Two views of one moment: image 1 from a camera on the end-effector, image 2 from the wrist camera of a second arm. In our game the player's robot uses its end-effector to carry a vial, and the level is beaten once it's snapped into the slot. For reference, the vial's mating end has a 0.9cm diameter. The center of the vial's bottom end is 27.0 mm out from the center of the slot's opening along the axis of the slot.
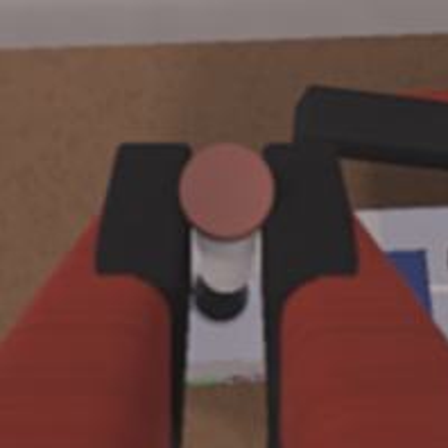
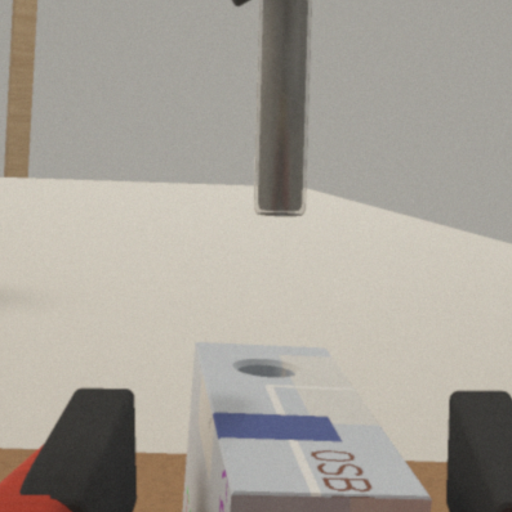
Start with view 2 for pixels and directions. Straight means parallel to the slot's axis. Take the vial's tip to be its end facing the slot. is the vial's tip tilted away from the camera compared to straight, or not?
no
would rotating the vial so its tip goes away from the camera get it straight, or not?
yes
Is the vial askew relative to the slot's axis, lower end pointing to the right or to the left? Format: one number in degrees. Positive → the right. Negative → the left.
+3
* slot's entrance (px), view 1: (221, 292)
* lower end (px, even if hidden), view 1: (226, 264)
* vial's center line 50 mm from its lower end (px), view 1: (226, 212)
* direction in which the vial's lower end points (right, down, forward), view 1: [0.01, 0.37, 0.93]
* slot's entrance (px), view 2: (266, 367)
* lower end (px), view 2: (279, 214)
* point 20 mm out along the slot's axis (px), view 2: (276, 254)
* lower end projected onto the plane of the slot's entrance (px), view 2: (267, 367)
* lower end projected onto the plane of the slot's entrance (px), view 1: (221, 292)
